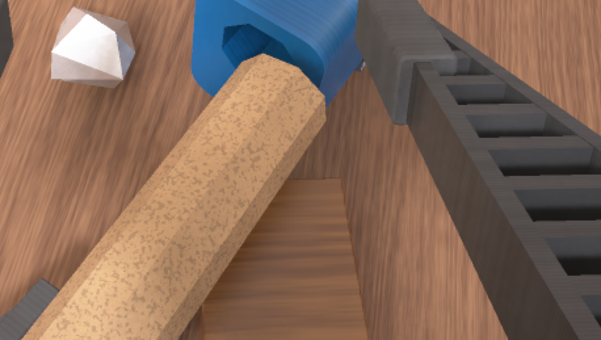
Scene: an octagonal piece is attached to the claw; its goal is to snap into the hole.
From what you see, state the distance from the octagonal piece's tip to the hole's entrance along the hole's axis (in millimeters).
9 mm

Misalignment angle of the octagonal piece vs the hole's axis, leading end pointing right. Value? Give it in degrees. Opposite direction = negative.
-2

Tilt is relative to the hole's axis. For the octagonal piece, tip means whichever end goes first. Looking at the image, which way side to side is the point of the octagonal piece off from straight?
Left

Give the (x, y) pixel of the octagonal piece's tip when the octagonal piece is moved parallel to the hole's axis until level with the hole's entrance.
(296, 74)

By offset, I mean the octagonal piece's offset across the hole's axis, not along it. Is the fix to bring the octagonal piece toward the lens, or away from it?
Away from the lens, 9 mm.

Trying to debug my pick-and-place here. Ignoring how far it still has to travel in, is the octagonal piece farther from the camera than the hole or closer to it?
Closer

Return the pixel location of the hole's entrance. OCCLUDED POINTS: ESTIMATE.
(260, 60)

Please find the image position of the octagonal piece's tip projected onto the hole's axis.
(247, 76)

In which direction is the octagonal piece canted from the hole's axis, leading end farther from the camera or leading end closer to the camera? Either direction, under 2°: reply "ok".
ok

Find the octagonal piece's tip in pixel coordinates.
(283, 90)

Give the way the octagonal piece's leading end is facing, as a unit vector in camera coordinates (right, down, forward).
[0.57, -0.65, 0.50]
